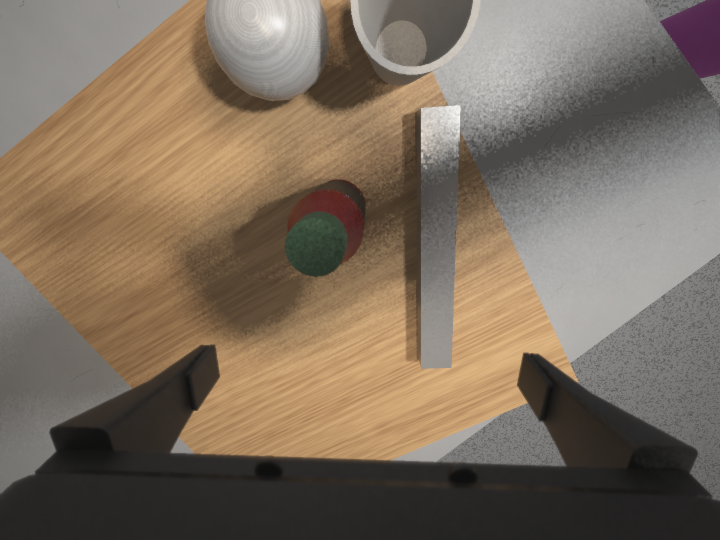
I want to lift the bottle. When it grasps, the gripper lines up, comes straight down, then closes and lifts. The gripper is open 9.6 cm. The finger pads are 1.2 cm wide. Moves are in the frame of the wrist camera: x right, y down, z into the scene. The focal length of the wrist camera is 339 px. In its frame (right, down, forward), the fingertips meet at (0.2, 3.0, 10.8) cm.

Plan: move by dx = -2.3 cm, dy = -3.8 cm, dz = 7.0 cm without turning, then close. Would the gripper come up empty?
No.

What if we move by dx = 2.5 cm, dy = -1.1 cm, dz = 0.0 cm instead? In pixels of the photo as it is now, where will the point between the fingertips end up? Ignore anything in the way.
(446, 331)

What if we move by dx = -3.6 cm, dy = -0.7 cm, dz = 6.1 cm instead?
(292, 316)
